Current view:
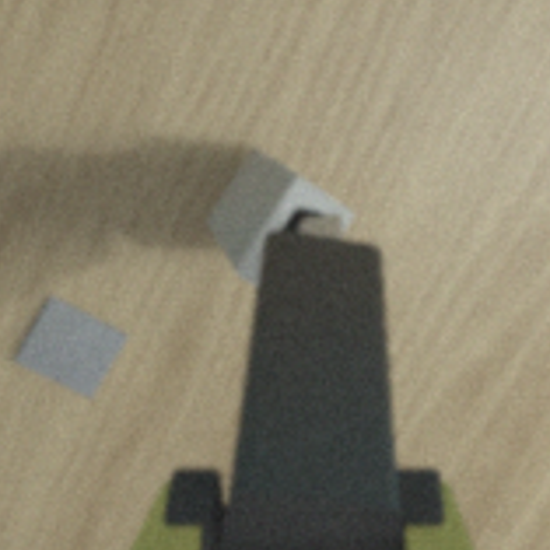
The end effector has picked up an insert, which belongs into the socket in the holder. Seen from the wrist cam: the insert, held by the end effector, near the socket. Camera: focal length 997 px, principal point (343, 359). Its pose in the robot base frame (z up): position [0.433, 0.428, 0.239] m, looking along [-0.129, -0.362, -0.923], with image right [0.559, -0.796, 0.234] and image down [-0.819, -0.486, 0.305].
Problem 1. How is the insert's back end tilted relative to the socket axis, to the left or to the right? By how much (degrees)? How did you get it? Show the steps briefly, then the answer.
Tip at (316, 248)
50 mm back along its center line: (308, 423)
If it were straight, that would be at (395, 324)
The difference has a component of 80.4 px to the left
At about 7.17 px/mm, that's 80.4 / 7.17 = 11.2 mm
Its back end leans asin(11.2 / 50) = 13° that way, so its tip points to the right
So: 13 deg left
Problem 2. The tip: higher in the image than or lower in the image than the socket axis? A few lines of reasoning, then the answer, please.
Tip at (316, 248), socket at (295, 243)
Gap along the axis ≈ 13.6 mm
Pushed straight in, it lands at (301, 234)
Its miss has a component of 8.9 px toward the top of the picture
Scale that way ≈ 5.14 px/mm
Offset = 8.9 / 5.14 = 1.7 mm
So: higher
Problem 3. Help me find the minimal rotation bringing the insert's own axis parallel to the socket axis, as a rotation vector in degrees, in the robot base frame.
[1, 21, 0]
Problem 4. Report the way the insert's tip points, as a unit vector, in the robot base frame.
[0.37, -0.02, -0.93]
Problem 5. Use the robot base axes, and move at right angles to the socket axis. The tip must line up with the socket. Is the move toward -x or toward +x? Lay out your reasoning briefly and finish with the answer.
Move to the right ≈ -1.2 mm, along [0.57, -0.82, 0.00]
Move toward the bottom of the picture ≈ 1.7 mm, along [-0.82, -0.57, 0.00]
x: -1.2 × 0.57 + 1.7 × -0.82 = -2.1 mm
So: -x
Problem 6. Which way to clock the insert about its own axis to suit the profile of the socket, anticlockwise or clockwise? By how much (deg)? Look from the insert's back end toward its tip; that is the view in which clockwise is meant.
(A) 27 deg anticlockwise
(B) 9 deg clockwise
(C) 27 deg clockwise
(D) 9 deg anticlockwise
C
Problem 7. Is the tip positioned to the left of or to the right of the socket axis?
right
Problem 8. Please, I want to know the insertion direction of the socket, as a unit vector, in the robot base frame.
[0.00, 0.00, -1.00]
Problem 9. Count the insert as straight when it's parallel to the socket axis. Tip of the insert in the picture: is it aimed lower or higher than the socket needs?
higher
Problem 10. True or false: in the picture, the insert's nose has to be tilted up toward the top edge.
False
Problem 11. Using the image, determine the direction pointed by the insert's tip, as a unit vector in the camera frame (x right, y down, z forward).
[0.00, -0.58, 0.82]
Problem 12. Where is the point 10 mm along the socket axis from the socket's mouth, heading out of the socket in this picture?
(305, 254)
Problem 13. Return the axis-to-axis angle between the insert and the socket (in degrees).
21
